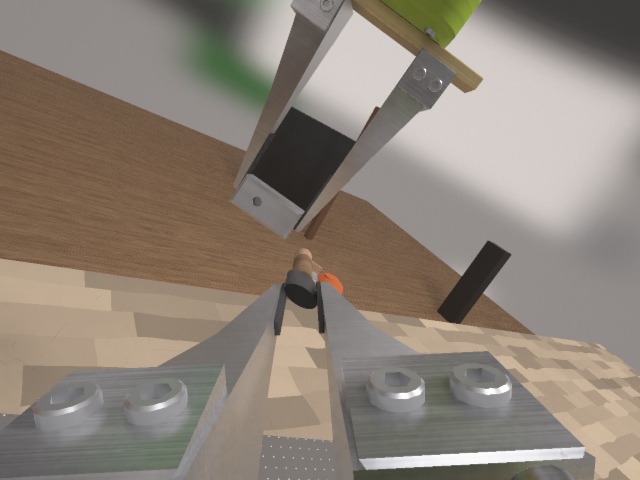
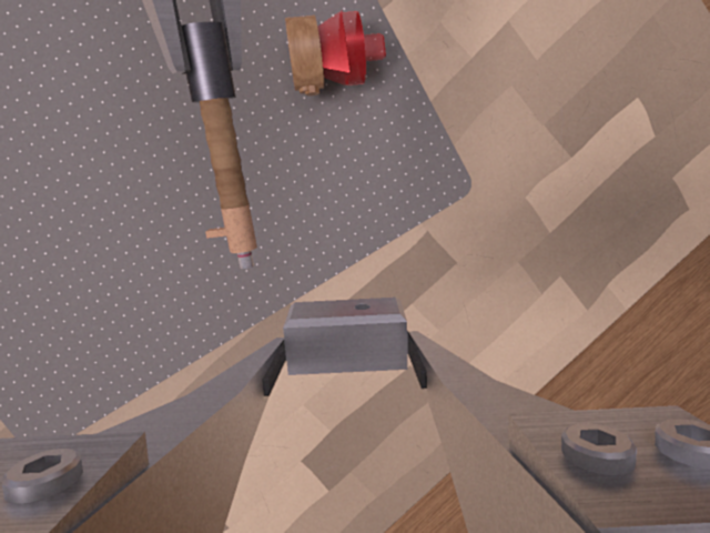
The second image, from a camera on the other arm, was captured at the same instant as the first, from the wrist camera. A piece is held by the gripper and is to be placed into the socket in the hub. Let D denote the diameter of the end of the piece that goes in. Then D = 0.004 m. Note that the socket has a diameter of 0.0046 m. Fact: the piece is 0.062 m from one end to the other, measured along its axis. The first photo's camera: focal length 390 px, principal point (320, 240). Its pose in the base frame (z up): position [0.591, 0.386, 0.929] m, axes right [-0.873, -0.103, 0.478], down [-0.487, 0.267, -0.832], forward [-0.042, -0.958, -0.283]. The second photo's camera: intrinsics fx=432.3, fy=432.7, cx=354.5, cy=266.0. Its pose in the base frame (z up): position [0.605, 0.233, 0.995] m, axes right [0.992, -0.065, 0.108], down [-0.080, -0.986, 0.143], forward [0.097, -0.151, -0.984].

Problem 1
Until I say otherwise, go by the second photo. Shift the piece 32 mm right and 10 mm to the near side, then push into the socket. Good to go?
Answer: No. Swing the piece's rear end 4 deg right, pivoting on its tip. Then make that move, and guide it straight in.
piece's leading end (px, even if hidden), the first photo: (303, 254)
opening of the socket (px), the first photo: (256, 201)
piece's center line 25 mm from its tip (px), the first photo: (302, 267)
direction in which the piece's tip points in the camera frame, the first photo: [-0.03, -0.17, 0.99]
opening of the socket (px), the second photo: (362, 306)
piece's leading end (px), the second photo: (247, 266)
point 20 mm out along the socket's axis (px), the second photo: (359, 237)
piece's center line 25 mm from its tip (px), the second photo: (229, 179)
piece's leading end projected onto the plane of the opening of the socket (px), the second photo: (252, 304)
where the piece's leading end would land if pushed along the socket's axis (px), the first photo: (305, 250)
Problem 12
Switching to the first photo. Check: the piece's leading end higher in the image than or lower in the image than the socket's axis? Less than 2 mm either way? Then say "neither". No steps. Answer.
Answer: lower
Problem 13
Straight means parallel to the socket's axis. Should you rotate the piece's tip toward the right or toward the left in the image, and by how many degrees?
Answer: Toward the right, 4°
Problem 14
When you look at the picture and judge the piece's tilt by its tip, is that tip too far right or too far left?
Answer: The tip is too far left.
